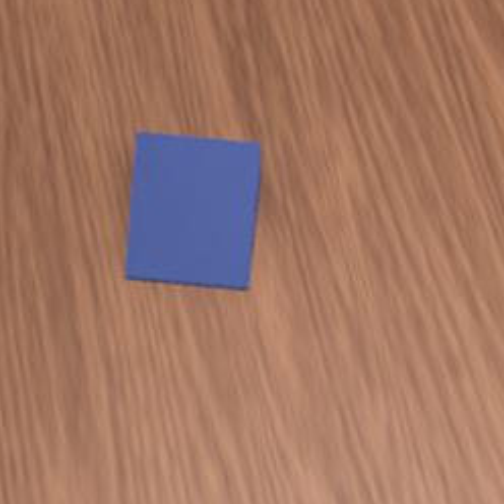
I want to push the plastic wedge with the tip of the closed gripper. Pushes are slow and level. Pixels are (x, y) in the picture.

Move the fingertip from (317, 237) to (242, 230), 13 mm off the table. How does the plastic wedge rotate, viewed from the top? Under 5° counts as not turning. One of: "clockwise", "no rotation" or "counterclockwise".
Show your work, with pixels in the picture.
In the picture, it goes mostly left.
The center of mass is at (195, 201).
The push's line passes below the center of mass.
Pushing left, below the center of mass, turns it clockwise.
Answer: clockwise
